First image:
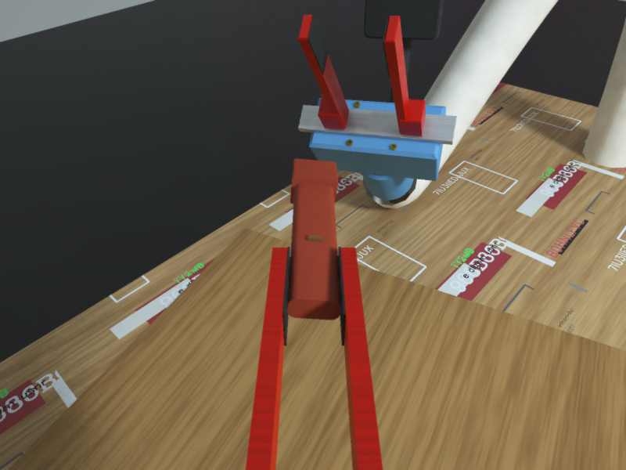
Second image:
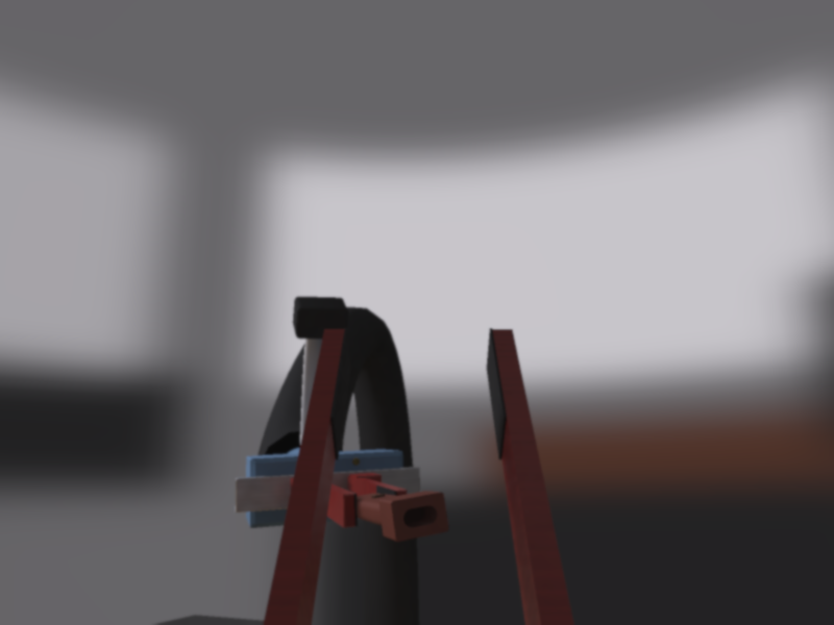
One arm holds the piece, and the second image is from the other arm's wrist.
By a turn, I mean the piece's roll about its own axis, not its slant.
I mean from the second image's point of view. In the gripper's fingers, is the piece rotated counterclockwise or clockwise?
counterclockwise
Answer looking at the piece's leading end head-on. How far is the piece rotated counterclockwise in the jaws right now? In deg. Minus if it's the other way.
5
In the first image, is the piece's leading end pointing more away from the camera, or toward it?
away
